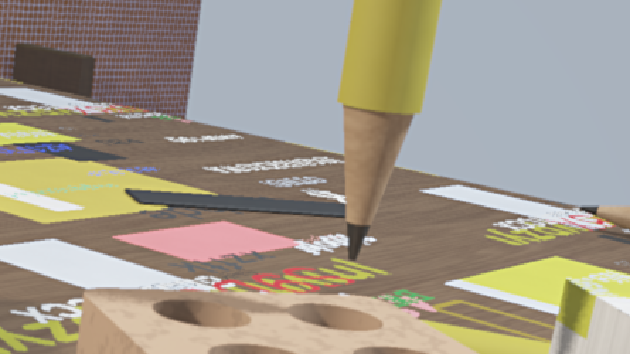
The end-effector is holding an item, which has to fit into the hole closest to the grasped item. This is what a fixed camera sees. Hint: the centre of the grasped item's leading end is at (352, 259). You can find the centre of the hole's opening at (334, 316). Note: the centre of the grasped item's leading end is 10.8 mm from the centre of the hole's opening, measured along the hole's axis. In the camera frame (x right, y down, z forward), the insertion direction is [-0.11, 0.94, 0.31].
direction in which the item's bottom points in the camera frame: [-0.11, 0.94, 0.31]
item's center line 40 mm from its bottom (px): (392, 30)
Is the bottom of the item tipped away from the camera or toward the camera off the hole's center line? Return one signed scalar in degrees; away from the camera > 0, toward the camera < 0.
0
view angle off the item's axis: 78°
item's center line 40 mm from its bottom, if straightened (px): (392, 30)
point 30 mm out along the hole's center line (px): (363, 151)
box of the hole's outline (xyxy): [286, 303, 383, 331]
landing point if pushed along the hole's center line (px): (342, 317)
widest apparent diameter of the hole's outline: 98 px
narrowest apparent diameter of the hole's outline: 23 px
